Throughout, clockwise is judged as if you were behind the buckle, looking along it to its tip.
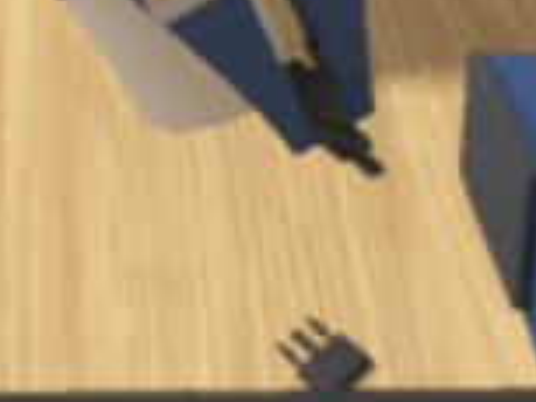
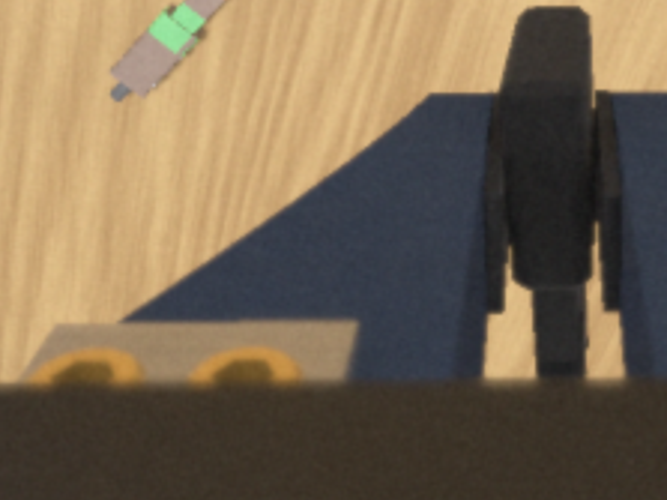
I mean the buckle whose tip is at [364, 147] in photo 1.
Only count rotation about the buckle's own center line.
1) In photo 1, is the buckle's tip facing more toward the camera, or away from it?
Toward
